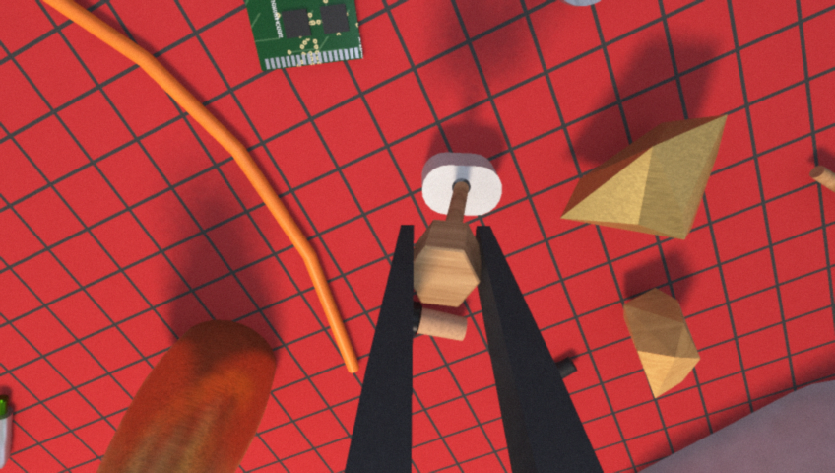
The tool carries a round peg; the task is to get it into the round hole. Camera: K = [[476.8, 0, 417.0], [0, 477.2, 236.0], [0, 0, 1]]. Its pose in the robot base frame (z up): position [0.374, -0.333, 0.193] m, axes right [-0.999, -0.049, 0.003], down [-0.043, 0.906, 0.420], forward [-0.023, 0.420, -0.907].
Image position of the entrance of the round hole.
(461, 187)
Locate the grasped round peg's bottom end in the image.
(461, 188)
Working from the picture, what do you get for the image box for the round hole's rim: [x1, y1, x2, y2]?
[451, 178, 470, 196]
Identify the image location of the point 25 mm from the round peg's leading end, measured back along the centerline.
(456, 212)
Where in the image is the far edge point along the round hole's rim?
(463, 195)
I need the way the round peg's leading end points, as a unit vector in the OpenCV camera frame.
[0.15, -0.42, 0.90]
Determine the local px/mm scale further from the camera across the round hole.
2.5
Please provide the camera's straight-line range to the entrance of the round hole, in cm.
18.5 cm
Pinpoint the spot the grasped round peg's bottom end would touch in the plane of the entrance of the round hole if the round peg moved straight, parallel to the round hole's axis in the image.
(461, 188)
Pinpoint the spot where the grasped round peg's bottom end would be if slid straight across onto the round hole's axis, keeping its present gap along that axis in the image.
(461, 187)
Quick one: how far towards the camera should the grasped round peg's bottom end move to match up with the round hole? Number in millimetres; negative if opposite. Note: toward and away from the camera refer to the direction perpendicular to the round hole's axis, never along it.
0.3
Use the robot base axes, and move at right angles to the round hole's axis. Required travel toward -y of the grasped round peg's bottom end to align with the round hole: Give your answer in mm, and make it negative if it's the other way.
0.3
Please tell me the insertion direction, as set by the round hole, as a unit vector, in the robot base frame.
[0.00, 0.00, -1.00]
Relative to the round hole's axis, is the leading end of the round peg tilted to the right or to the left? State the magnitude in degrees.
Right, 9°
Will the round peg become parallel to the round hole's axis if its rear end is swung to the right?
Yes
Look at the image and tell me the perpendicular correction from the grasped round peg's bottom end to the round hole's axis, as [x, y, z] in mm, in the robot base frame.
[0.0, -0.3, 0.0]
